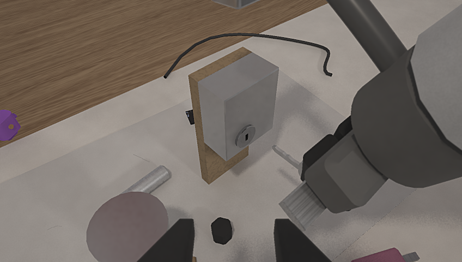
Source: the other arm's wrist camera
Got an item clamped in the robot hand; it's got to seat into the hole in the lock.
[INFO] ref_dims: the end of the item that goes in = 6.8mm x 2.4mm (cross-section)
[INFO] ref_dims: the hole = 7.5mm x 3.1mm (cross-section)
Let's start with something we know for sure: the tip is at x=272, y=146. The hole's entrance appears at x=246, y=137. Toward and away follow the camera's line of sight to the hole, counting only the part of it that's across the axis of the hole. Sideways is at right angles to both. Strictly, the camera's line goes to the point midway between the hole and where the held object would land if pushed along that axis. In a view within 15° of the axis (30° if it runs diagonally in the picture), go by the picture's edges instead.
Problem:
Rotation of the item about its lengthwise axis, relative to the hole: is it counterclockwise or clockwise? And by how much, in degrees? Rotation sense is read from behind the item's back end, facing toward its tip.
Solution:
Can't tell exactly from this view: probably between 13.0 degrees clockwise and 42.0 degrees counterclockwise. A closer look or another angle would help.

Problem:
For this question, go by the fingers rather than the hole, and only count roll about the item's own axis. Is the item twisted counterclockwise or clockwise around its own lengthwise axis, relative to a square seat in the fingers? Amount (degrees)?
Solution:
Unclear from this view: probably between 25.0 degrees clockwise and 30.0 degrees counterclockwise. A closer look or another angle would help.

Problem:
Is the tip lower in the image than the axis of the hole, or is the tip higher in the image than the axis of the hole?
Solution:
higher

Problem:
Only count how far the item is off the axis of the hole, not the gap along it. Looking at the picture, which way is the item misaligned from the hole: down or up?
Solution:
Up
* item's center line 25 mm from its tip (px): x=297, y=164
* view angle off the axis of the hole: 61.9 degrees
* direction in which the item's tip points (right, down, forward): [-0.68, -0.53, 0.51]
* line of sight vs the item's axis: 66.5 degrees
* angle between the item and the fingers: 64.1 degrees
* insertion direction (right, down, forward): [-0.68, -0.53, 0.51]
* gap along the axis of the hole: 0.024 m
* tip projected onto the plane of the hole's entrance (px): x=251, y=130
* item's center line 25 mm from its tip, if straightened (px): x=297, y=164
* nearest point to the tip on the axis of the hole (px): x=267, y=153
